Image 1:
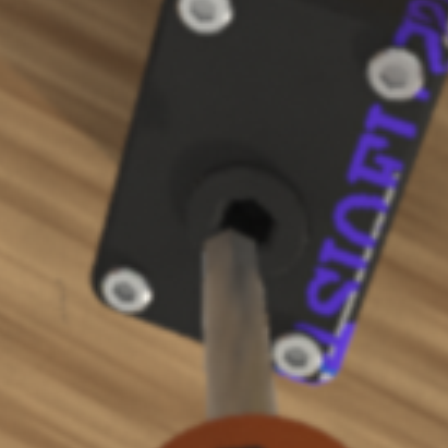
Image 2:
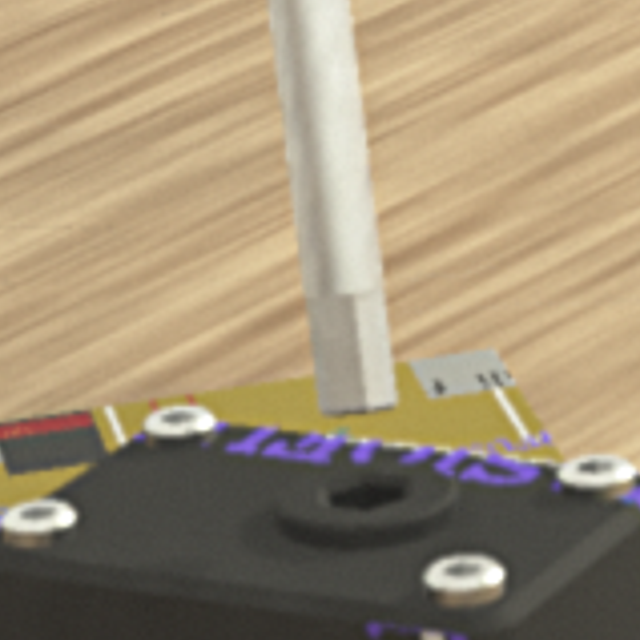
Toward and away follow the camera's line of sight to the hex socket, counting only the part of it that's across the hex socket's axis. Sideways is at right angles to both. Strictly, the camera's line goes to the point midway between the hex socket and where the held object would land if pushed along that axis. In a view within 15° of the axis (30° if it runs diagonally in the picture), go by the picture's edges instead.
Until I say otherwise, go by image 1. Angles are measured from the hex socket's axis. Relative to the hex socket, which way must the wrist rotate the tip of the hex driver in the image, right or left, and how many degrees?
Right, 12.1 degrees

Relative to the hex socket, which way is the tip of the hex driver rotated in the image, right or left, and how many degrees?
Left, 12.1 degrees

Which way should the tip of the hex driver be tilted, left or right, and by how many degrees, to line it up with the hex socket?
Right, 12.1 degrees

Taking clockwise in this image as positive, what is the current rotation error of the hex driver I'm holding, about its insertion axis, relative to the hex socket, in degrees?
-15.2°

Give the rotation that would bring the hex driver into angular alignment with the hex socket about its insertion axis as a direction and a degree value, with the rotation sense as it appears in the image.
clockwise 15.2 deg

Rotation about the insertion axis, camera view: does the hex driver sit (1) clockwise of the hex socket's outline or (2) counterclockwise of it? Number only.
2

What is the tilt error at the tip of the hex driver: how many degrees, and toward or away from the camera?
12.5° away from the camera

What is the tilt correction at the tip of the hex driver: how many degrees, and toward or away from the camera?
12.5° toward the camera

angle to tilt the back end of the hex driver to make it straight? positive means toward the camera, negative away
-12.5°
